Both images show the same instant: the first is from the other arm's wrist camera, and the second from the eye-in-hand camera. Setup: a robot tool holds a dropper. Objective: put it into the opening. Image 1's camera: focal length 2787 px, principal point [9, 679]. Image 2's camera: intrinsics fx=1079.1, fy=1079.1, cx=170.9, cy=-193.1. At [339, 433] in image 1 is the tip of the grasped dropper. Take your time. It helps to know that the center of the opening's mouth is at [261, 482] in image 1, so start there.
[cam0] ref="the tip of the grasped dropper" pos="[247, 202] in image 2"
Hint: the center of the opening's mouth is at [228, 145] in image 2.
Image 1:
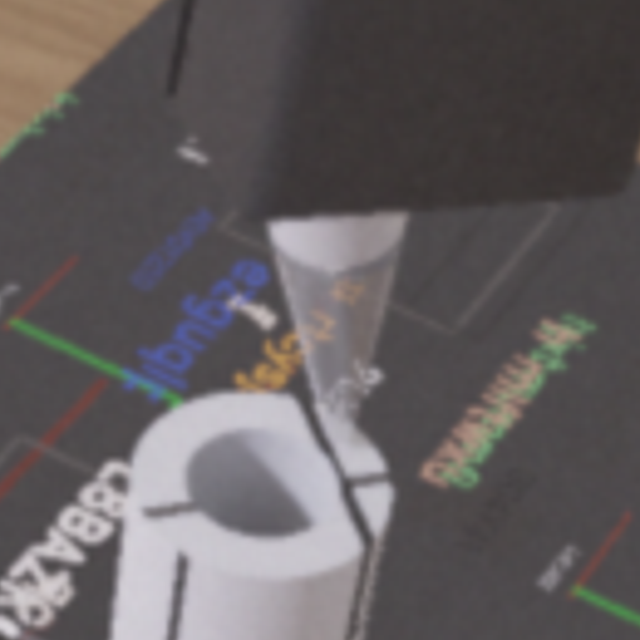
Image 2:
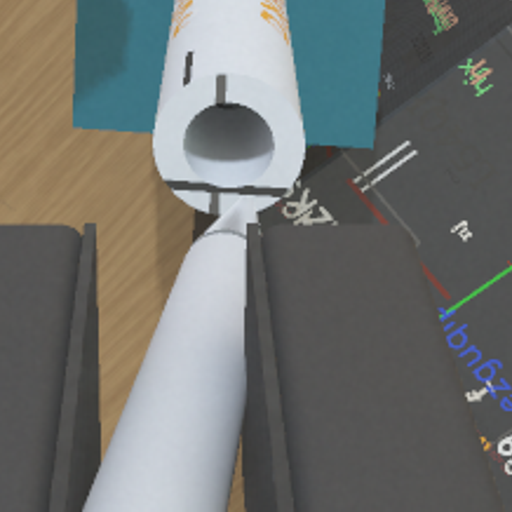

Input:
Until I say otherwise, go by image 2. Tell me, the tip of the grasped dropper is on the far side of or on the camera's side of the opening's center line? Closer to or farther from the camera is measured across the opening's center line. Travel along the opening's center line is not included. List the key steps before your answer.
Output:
Image 2: leading end at [247, 202], opening at [228, 145]
Image 1: leading end at [339, 433], opening at [261, 482]
Let g be the gap along the axis, d the offset away from image 2's camera, and s the offset to the right in image 2
s ≈ 1.7 mm
In image 2 it looks 5.0 mm out along the axis: 0.44 g + 0.9 d - 0.02 s = 5.0
In image 1 it looks 3.4 mm out along the axis: 0.71 g + 0.33 d + 0.62 s = 3.4
Solving: g = 0.9 mm, d = 5.1 mm
Answer: Far side
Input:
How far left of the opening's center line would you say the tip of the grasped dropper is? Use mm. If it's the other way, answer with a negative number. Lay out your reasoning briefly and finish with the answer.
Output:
Leading end at [247, 202], opening at [228, 145]
Gap along the axis ≈ 0.9 mm
Pushed straight in, it lands at [246, 197]
Its miss has a component of 17.8 px right
Scale that way ≈ 10.62 px/mm
Offset = 17.8 / 10.62 = 1.7 mm
Answer: -1.7
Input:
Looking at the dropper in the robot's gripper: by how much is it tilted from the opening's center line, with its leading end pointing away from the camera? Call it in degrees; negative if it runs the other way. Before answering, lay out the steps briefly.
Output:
If it were straight, the dropper would be seen about 29° from end-on
It's seen about 18° from end-on
Its rear end leans 29 - 18 = 11° towards the camera, so its leading end points away from the camera
Answer: 11
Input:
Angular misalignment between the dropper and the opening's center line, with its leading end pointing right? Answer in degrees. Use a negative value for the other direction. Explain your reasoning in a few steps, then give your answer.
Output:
Leading end at [247, 202]
30 mm back along its center line: [205, 346]
If it were straight, that would be at [252, 435]
The difference has a component of 47.1 px left
At about 15.07 px/mm, that's 47.1 / 15.07 = 3.1 mm
Its rear end leans asin(3.1 / 30) = 6° that way, so its leading end points right
Answer: 6
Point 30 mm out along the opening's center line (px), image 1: [335, 31]
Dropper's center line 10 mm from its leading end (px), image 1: [337, 319]
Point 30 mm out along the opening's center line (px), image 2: [226, 354]
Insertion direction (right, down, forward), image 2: [0.06, -0.16, 0.99]
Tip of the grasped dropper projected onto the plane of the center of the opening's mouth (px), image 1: [337, 444]
